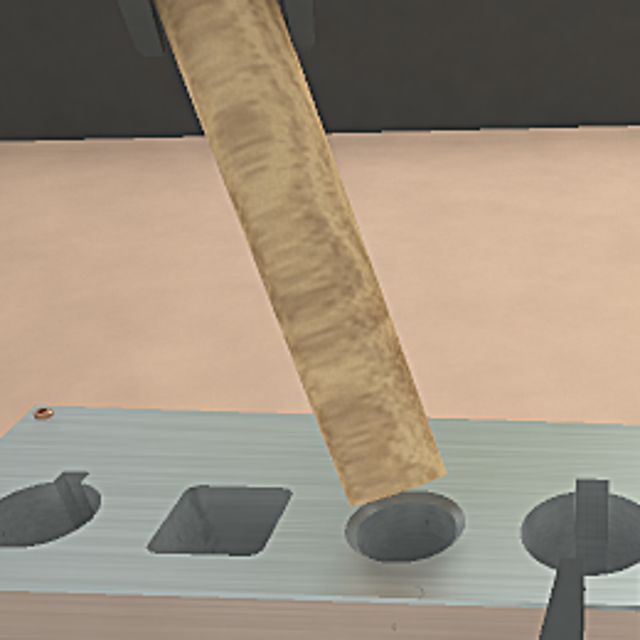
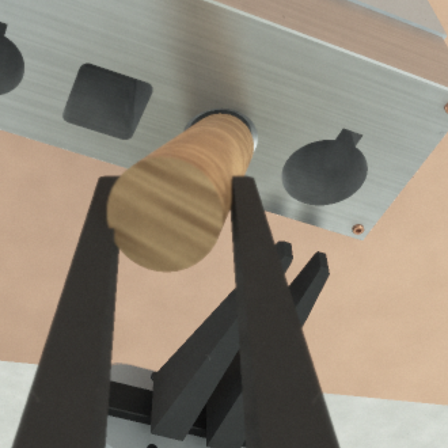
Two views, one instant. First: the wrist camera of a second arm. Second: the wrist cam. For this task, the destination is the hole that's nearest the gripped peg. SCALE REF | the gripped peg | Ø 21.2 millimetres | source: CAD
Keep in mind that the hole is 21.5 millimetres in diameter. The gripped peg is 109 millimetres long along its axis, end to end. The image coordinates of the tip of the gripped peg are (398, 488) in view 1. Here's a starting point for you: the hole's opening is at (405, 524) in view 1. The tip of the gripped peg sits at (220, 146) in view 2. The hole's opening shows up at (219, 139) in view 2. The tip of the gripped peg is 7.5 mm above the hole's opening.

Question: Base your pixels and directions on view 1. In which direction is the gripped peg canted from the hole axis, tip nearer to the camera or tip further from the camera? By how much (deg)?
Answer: nearer, 30°
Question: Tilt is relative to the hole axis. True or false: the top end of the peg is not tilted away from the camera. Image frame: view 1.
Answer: False
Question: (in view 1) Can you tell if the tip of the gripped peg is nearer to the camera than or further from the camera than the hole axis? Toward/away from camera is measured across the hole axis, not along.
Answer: further
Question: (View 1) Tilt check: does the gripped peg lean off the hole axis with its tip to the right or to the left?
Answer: right
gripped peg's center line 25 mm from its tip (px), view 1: (355, 373)
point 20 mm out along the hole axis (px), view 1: (393, 445)
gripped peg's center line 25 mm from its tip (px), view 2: (212, 156)
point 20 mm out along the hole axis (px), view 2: (222, 178)
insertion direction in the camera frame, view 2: [0.00, -0.63, 0.77]
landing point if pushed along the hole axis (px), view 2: (219, 132)
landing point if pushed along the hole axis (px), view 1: (403, 517)
